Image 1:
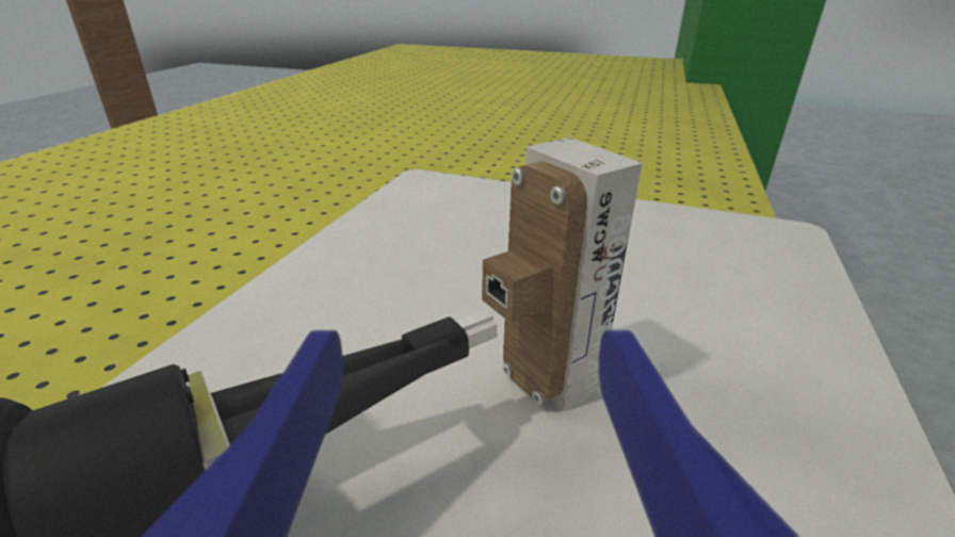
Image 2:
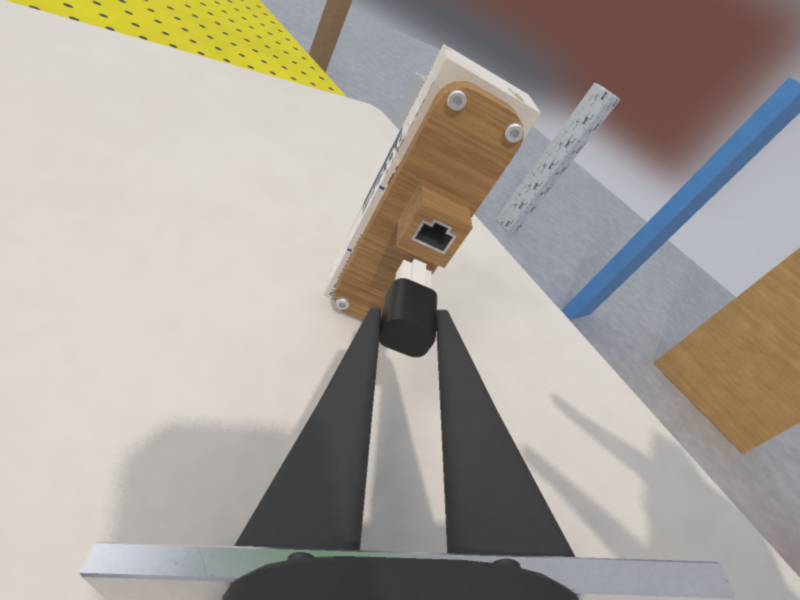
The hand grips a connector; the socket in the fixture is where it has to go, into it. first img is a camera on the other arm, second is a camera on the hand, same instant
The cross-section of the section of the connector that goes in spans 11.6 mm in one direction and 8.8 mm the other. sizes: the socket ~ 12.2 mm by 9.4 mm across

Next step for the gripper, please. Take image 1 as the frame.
Swing the connector's rear end 3.2° nearer to the camera, pivoting on its leading end. Twist it 2.2° clockwise, as seen from its rear end. Shift the connector 11.3 mm toward the top of the picture and 10.1 mm nearer to the camera. Then slide it straight in.
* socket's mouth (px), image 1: [496, 291]
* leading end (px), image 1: [489, 323]
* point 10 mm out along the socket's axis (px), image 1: [476, 299]
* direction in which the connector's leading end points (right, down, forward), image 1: [0.85, -0.29, 0.43]
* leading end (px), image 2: [413, 271]
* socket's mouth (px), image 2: [433, 237]
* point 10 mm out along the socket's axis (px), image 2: [434, 252]
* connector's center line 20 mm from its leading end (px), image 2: [410, 305]
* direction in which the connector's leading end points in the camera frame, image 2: [0.09, -0.63, 0.77]
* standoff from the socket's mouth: 2.8 mm
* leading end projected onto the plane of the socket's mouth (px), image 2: [414, 267]
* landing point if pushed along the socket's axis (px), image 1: [495, 321]
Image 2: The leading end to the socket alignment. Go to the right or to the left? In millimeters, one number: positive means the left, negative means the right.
-7.7
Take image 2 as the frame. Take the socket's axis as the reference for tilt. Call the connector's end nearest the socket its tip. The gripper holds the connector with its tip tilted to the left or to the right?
The tip is tilted to the right.
